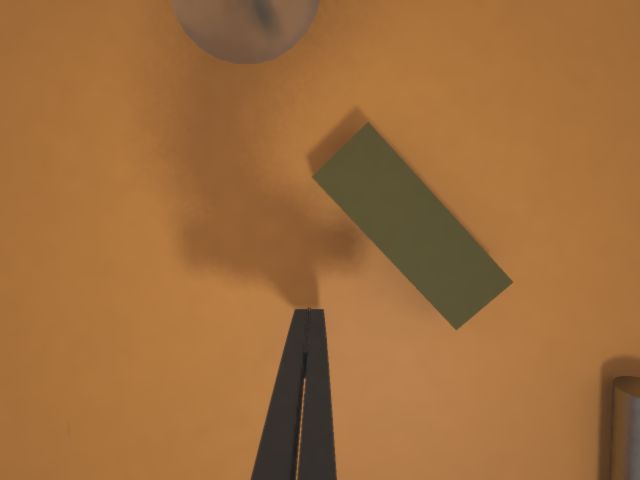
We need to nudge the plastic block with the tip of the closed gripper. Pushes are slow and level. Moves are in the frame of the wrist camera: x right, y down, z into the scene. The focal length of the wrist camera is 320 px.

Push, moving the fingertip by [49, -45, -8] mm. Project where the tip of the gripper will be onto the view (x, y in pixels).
[408, 231]

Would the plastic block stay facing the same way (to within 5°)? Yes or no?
Yes

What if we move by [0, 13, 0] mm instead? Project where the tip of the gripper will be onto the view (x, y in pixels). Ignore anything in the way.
[309, 344]
